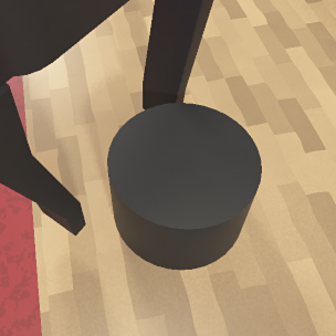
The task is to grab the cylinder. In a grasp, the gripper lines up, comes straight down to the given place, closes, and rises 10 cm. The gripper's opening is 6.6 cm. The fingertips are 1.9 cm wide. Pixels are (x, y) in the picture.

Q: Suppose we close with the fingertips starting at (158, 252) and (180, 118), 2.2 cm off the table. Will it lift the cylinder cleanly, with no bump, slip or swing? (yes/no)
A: yes
